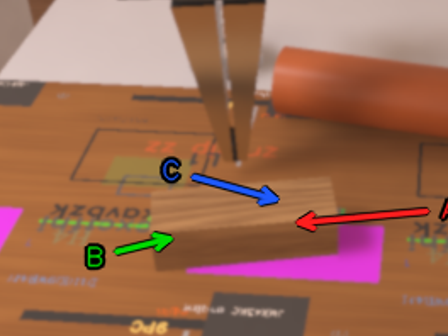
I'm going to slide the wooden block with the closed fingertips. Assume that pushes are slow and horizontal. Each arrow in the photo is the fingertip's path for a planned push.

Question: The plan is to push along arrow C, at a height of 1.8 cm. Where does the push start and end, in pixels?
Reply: From (194, 176) to (275, 199)

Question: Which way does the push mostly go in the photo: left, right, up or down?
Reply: right

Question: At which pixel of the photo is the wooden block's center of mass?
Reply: (245, 223)

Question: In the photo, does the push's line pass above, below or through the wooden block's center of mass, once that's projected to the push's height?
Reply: Above it

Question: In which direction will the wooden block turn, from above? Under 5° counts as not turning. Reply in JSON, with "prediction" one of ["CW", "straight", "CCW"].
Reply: {"prediction": "CW"}
